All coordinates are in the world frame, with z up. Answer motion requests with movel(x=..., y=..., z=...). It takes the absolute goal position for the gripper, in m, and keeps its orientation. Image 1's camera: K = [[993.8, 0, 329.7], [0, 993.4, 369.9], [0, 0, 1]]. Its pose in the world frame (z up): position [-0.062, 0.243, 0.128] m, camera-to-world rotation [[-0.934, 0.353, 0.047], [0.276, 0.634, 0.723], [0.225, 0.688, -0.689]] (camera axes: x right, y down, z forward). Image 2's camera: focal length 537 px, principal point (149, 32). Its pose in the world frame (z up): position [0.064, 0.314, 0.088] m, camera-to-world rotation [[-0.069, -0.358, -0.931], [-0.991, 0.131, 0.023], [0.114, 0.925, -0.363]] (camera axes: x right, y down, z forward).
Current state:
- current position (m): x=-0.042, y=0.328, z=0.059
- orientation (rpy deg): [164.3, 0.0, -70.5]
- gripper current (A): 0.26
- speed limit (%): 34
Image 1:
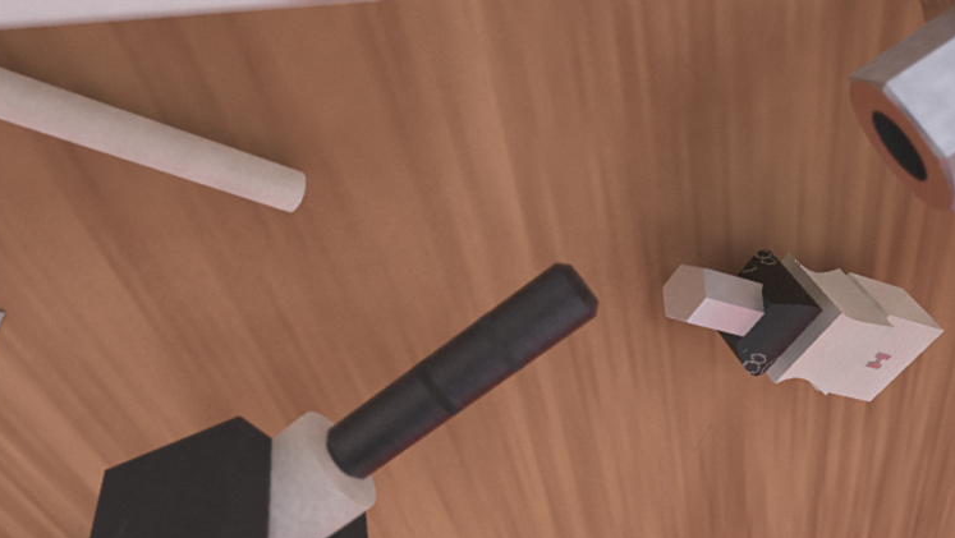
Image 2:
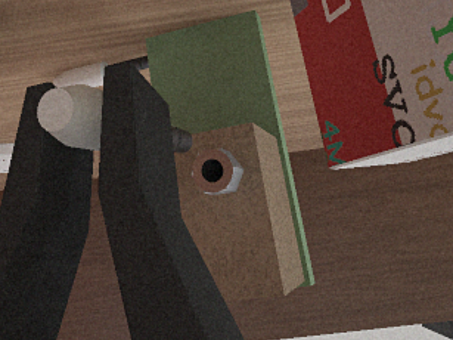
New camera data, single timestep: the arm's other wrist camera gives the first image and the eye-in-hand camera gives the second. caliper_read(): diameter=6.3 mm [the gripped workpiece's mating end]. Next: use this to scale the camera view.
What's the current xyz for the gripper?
x=-0.042, y=0.328, z=0.059
